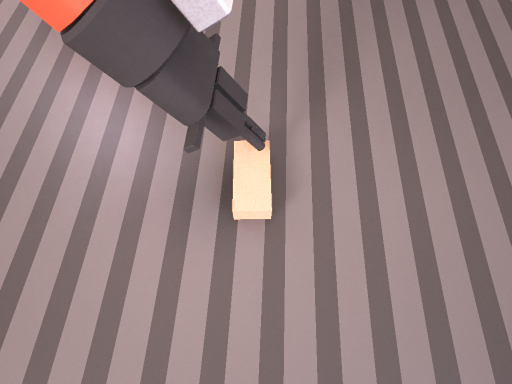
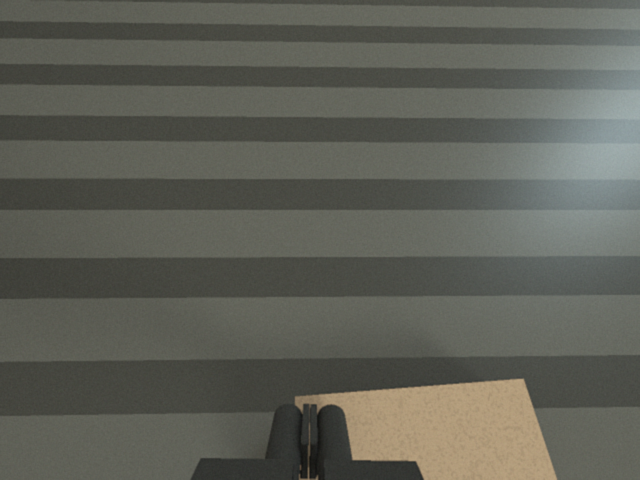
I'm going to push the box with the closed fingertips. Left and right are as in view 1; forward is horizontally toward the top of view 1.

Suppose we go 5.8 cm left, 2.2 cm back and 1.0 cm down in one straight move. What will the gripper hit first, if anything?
The box
